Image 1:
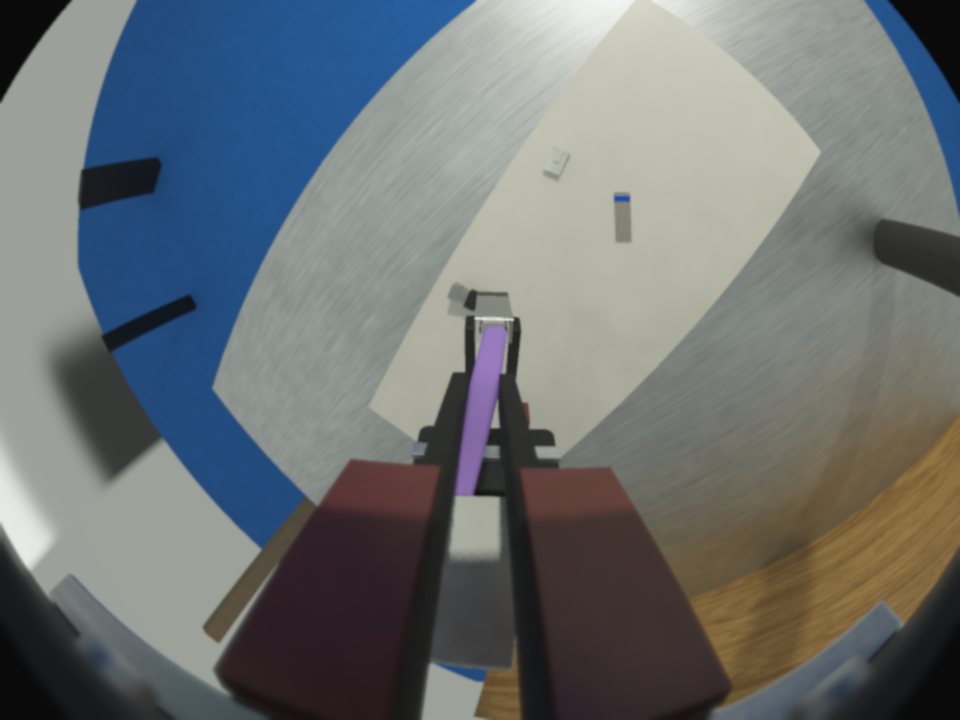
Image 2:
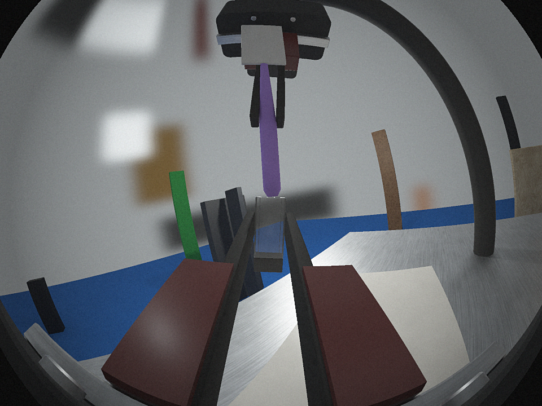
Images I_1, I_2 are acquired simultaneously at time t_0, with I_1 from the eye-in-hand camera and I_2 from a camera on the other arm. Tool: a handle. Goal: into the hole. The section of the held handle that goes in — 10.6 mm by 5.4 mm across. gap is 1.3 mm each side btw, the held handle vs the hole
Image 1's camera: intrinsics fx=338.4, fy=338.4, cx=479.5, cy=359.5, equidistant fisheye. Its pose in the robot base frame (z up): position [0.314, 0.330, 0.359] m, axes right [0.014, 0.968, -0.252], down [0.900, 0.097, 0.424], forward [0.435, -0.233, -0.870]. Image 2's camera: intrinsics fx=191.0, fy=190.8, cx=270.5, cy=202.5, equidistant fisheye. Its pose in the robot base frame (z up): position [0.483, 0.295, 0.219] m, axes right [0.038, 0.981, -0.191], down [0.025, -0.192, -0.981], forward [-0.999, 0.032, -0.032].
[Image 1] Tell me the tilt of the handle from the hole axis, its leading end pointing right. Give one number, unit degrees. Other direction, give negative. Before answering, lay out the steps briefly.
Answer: Leading end at [495, 329]
50 mm back along its center line: [482, 397]
If it were straight, that would be at [498, 388]
The difference has a component of 16.8 px left
At about 3.1 px/mm, that's 16.8 / 3.1 = 5.4 mm
Its back end leans asin(5.4 / 50) = 6° that way, so its leading end points right
Answer: 6
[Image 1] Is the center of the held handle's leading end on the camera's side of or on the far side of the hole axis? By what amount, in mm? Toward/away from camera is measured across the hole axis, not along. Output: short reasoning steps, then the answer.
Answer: Image 1: leading end at [495, 329], hole at [493, 331]
Image 2: leading end at [272, 196], hole at [270, 197]
Let g be the gap along the axis, d the offset away from image 1's camera, and s the offset to the right in image 1
s ≈ 1.1 mm
In image 1 it looks -0.9 mm out along the axis: 0.38 g + 0.92 d - 0.01 s = -0.9
In image 2 it looks 0.6 mm out along the axis: 1.0 g - 0.02 d = 0.6
Solving: g = 0.6 mm, d = -1.2 mm
Answer: 1.2 mm to the camera's side
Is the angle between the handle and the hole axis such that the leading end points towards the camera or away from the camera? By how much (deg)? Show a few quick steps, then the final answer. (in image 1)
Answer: If it were straight, the handle would be seen about 22° from end-on
It's seen about 27° from end-on
Its back end leans 27 - 22 = 5° away from the camera, so its leading end points towards the camera
Answer: 5° towards
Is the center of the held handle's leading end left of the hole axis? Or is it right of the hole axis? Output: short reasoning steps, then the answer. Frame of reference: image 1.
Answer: Leading end at [495, 329], hole at [493, 331]
Gap along the axis ≈ 0.5 mm
Pushed straight in, it lands at [495, 328]
Its miss has a component of 2.4 px right
Scale that way ≈ 2.21 px/mm
Offset = 2.4 / 2.21 = 1.1 mm
Answer: right
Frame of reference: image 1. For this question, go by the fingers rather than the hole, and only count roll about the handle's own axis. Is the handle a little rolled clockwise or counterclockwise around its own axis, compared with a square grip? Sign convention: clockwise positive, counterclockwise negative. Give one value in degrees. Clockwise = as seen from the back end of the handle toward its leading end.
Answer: -8
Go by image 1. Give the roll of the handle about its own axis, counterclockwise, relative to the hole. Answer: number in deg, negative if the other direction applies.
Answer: 8
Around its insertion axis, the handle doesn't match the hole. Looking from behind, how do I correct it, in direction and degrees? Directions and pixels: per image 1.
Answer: Clockwise by 8°
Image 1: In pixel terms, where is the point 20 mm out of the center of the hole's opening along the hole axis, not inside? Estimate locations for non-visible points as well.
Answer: [494, 350]
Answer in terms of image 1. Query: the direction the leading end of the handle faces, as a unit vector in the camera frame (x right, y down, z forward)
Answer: [0.13, -0.52, 0.84]
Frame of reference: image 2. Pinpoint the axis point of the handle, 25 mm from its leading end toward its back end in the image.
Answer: [269, 155]
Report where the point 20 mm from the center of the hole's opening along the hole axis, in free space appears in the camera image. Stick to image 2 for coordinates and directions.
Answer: [272, 164]
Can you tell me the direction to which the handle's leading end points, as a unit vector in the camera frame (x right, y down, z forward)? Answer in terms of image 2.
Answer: [0.06, 0.99, 0.13]
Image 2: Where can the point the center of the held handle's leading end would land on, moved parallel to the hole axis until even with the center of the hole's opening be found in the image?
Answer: [272, 197]
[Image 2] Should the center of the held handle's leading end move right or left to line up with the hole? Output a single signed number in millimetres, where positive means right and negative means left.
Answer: -1.0
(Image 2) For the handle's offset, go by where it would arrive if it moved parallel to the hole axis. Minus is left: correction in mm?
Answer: -1.0 mm
